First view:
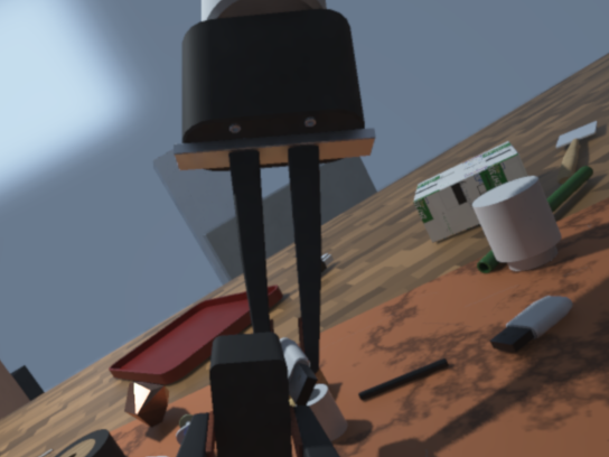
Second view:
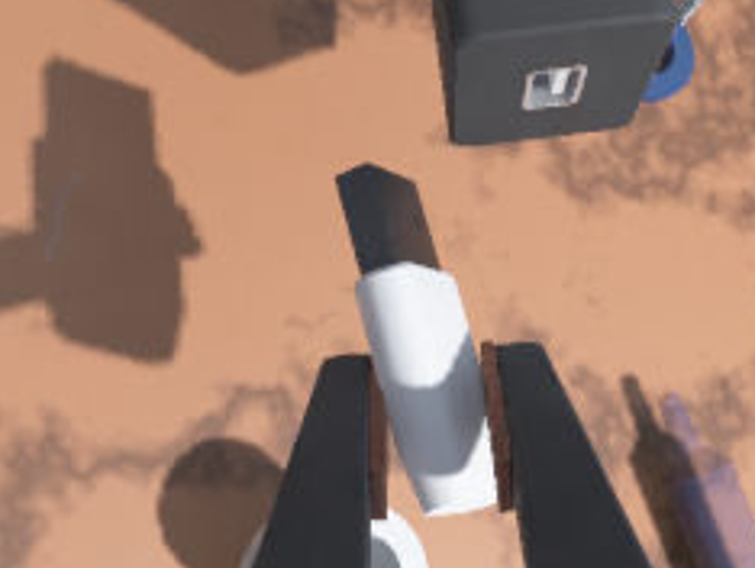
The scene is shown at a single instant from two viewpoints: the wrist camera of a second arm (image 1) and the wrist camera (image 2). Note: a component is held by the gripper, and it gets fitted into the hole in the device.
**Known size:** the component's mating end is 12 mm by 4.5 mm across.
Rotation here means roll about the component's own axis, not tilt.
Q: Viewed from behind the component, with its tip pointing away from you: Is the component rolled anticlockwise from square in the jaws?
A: Yes
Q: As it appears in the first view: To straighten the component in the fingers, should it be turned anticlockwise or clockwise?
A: Anticlockwise
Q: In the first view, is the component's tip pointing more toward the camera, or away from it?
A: Toward
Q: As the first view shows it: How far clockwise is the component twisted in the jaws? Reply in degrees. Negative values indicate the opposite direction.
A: 25
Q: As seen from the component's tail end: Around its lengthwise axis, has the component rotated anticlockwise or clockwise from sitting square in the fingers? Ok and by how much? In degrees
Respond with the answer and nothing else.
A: Anticlockwise, 25°
